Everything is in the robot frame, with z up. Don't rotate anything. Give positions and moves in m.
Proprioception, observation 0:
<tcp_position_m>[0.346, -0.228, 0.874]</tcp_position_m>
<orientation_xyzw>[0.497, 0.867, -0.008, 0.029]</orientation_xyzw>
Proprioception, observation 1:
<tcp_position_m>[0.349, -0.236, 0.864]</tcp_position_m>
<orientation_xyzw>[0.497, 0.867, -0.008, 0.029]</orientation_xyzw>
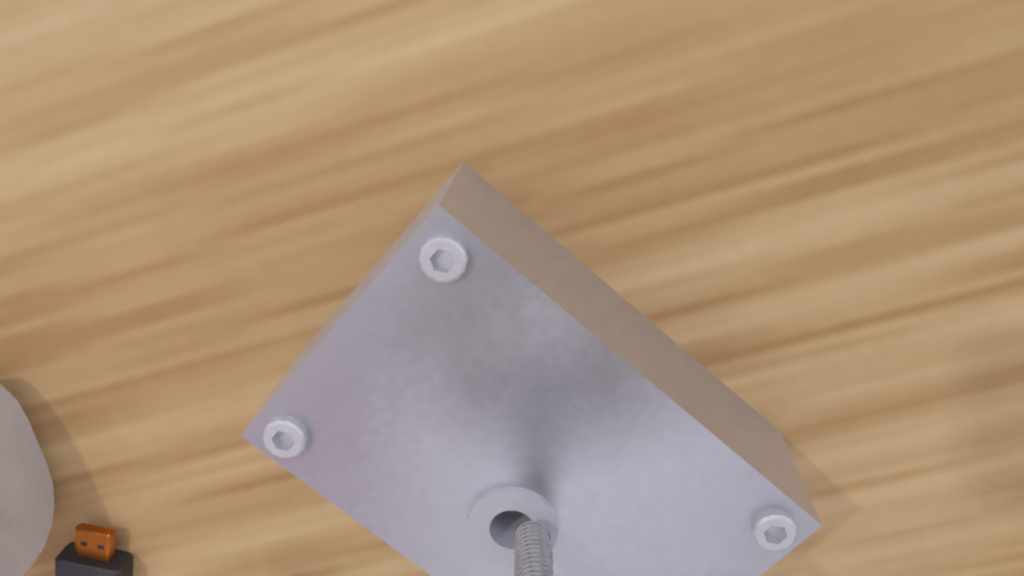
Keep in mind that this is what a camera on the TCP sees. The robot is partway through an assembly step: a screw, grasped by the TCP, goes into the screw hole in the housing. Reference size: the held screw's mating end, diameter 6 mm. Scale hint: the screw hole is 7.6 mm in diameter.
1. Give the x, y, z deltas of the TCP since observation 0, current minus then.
[0.003, -0.008, -0.010]

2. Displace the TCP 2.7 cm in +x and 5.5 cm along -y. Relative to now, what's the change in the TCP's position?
[0.027, -0.055, 0.000]
